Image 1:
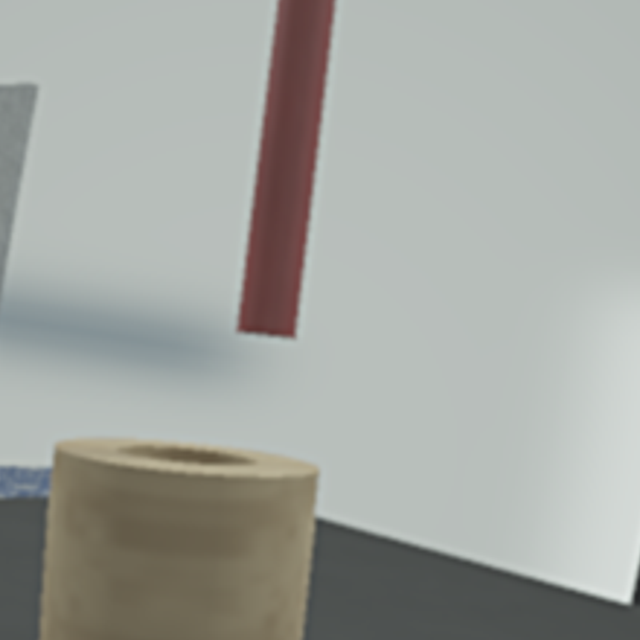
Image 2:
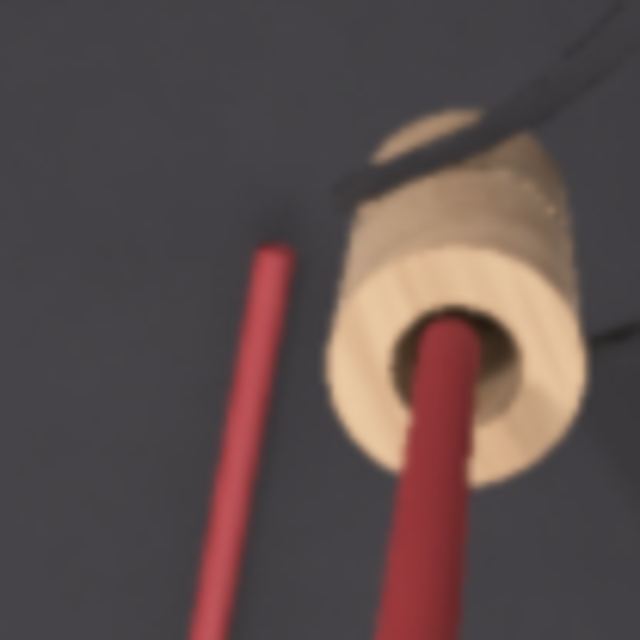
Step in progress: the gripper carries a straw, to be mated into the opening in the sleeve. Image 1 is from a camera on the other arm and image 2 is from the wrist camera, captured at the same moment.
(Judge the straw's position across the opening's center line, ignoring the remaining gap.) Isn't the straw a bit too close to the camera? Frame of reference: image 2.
Yes
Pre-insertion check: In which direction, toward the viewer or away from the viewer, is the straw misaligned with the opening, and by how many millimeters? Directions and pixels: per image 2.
Toward the viewer, 6.7 mm
